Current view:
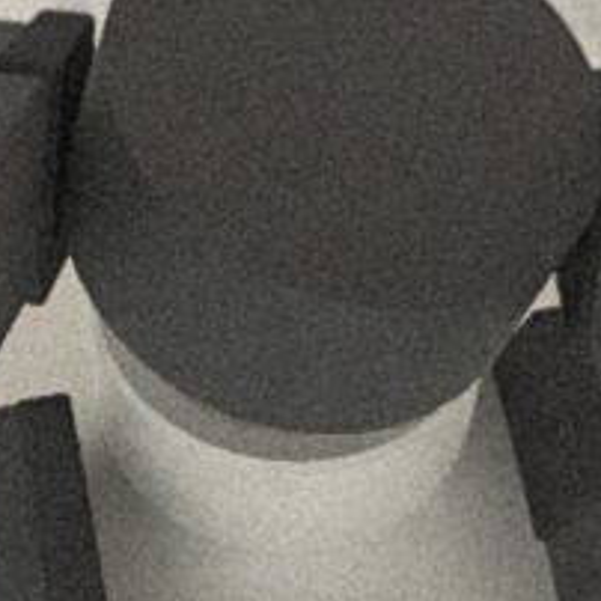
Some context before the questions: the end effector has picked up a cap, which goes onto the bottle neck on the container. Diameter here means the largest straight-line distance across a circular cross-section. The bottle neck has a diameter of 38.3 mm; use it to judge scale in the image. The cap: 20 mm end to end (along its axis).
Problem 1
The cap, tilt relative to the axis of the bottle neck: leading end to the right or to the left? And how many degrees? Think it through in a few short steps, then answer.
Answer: Leading end at (298, 223)
20 mm back along its center line: (363, 84)
If it were straight, that would be at (311, 77)
The difference has a component of 52.9 px to the right
At about 12.76 px/mm, that's 52.9 / 12.76 = 4.1 mm
Its rear end leans asin(4.1 / 20) = 12° that way, so its leading end points to the left
=> 12° left
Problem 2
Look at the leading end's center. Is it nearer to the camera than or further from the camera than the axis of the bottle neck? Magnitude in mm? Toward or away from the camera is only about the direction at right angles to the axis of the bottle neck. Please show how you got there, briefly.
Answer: Leading end at (298, 223), bottle neck at (293, 289)
Gap along the axis ≈ 15.3 mm
Pushed straight on, it lands at (290, 317)
Its miss has a component of 28.2 px nearer to the camera
Scale that way ≈ 8.98 px/mm
Offset = 28.2 / 8.98 = 3.1 mm
=> 3.1 mm nearer
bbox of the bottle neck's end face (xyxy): [97, 135, 484, 461]
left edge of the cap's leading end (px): (62, 173)
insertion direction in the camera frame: [-0.09, 0.56, 0.82]
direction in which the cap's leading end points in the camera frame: [-0.29, 0.54, 0.79]
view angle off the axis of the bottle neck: 33°
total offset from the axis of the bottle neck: 3.1 mm
